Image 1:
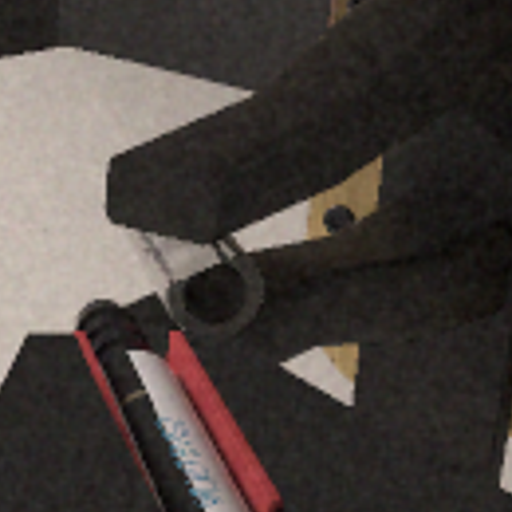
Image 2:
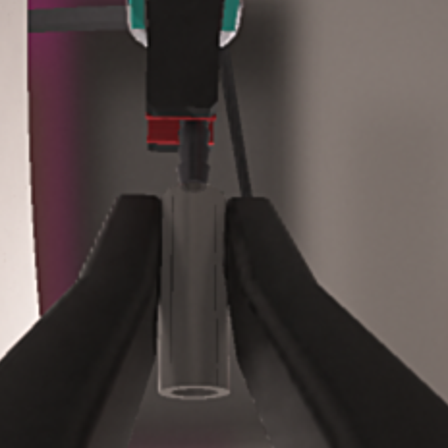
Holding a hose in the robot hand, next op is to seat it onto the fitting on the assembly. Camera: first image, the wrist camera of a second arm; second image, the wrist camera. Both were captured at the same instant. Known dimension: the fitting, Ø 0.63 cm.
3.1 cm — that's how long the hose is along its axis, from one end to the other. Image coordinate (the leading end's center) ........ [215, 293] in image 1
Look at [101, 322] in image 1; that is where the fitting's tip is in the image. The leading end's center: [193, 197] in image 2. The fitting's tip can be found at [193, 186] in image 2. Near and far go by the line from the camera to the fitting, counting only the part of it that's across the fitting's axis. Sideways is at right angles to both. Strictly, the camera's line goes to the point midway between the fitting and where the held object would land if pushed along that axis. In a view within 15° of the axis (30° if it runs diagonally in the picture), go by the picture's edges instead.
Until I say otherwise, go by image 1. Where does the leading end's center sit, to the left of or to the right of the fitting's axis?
right
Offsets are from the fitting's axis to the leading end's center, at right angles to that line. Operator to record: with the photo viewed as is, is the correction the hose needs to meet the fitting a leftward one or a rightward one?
Leftward
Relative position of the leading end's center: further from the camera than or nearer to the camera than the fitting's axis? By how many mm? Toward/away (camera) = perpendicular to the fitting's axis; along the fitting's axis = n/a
further, 7 mm
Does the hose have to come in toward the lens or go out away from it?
in
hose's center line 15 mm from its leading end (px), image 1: [182, 247]
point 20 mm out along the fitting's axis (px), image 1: [70, 257]
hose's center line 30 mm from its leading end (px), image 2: [194, 386]
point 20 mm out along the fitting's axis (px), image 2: [192, 289]
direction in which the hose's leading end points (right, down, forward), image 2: [-0.02, -0.91, 0.41]
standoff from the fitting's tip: 9 mm
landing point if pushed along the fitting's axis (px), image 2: [194, 147]
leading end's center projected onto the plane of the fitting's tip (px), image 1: [238, 326]
